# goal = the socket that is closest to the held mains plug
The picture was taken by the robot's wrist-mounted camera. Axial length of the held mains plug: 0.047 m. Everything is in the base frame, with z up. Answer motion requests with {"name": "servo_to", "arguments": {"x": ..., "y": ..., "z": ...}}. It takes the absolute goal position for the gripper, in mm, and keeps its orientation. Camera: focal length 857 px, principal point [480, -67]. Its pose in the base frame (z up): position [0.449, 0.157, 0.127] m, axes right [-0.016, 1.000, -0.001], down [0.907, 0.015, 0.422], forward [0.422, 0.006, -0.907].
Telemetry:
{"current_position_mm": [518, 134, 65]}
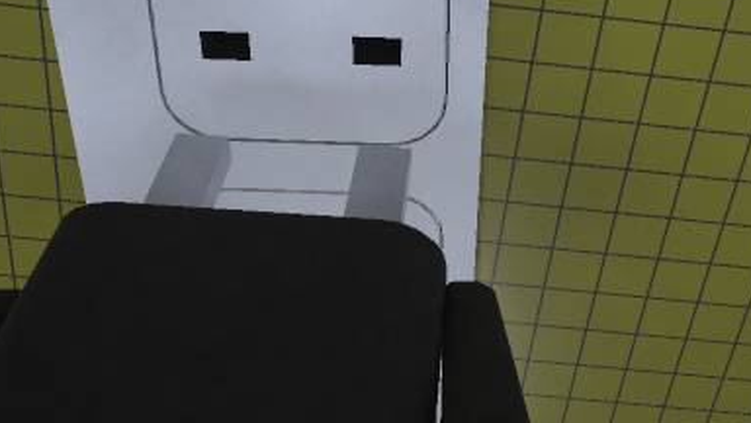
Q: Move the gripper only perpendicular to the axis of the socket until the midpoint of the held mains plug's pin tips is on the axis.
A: {"name": "servo_to", "arguments": {"x": 518, "y": 130, "z": 65}}
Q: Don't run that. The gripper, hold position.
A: {"name": "servo_to", "arguments": {"x": 518, "y": 134, "z": 65}}
